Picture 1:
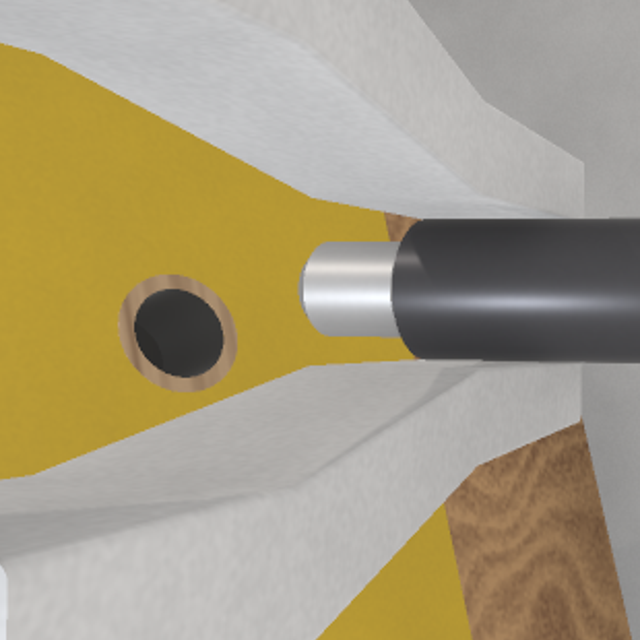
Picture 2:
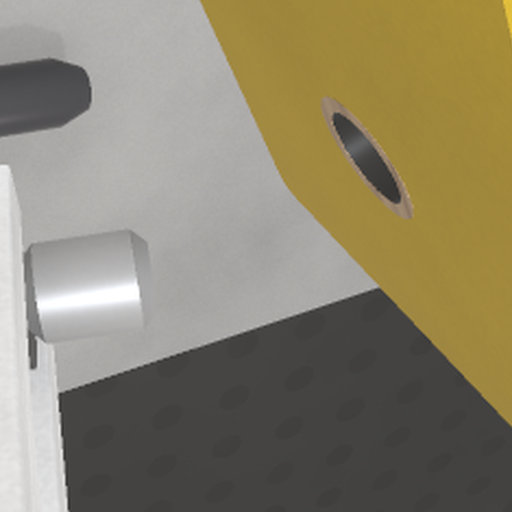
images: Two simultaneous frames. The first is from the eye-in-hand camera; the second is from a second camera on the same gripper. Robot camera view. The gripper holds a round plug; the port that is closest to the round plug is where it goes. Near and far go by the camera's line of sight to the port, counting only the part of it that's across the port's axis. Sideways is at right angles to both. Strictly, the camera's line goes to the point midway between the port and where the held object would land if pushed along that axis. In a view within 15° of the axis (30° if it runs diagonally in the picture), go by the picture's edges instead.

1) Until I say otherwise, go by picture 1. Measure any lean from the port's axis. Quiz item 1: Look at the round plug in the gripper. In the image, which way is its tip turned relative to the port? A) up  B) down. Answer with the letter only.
A
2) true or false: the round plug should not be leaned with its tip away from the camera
false
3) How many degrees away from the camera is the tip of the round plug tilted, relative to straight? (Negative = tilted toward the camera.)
-13°
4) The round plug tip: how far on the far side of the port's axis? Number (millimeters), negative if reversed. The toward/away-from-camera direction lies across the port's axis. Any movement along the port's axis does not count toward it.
+0.3
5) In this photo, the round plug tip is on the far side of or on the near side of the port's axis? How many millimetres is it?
0.3 mm to the far side
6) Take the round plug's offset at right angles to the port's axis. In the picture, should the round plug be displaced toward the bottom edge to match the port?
No
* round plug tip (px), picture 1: (318, 288)
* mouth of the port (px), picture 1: (180, 332)
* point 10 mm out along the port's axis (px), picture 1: (227, 312)
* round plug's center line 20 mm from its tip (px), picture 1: (476, 289)
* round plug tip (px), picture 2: (152, 277)
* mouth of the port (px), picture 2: (366, 157)
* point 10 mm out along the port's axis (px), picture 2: (286, 209)
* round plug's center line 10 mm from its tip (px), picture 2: (60, 290)
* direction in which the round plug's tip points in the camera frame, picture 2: [0.98, -0.15, -0.14]
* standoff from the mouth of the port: 25.9 mm
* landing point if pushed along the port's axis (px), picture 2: (357, 143)
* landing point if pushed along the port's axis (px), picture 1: (189, 344)
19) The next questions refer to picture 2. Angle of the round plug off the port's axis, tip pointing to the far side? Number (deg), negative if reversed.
-1
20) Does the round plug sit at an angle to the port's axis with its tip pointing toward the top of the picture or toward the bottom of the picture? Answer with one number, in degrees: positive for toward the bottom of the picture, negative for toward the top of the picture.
+25
